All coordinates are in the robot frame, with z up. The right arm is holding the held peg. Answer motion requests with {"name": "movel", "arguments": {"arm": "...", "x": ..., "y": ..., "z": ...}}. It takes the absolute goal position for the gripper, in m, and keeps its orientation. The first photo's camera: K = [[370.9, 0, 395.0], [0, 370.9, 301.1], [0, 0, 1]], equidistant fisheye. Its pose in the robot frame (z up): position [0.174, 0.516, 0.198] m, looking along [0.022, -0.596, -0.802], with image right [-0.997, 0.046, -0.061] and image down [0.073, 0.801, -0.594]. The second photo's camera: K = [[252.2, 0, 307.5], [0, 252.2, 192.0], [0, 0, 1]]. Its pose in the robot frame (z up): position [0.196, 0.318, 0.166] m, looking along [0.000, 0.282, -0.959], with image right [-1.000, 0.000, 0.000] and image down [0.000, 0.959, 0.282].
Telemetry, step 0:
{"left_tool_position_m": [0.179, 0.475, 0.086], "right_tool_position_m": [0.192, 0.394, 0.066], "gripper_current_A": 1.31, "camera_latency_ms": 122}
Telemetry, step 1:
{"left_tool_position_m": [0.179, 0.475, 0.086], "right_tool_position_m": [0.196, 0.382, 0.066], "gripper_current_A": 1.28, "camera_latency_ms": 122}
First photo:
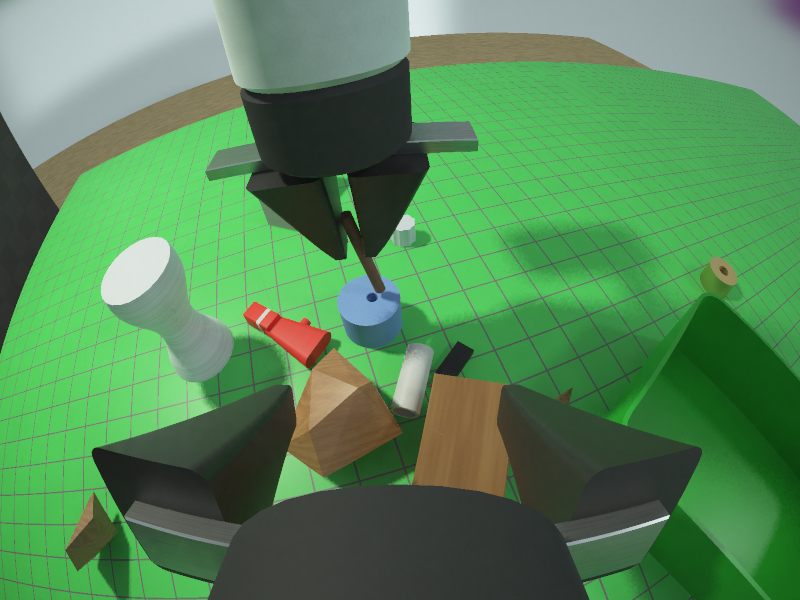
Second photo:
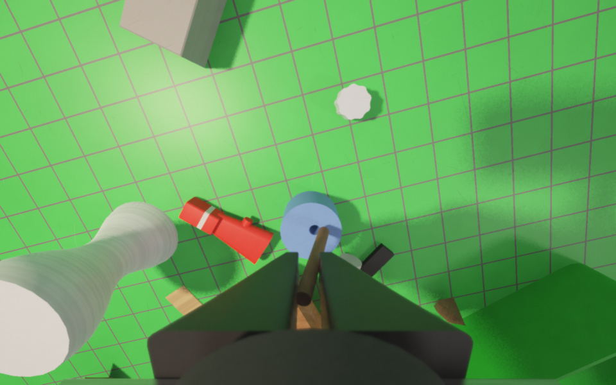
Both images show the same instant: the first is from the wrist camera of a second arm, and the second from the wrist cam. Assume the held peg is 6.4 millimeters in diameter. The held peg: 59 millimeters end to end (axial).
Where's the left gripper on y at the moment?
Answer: 0.475 m
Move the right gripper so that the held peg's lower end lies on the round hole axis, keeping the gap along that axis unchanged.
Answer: {"name": "movel", "arguments": {"arm": "right", "x": 0.201, "y": 0.384, "z": 0.066}}
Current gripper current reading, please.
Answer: 1.28 A
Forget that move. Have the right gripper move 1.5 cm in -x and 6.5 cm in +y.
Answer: {"name": "movel", "arguments": {"arm": "right", "x": 0.181, "y": 0.447, "z": 0.066}}
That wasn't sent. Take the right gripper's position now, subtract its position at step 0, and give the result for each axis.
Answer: [0.004, -0.012, 0.000]
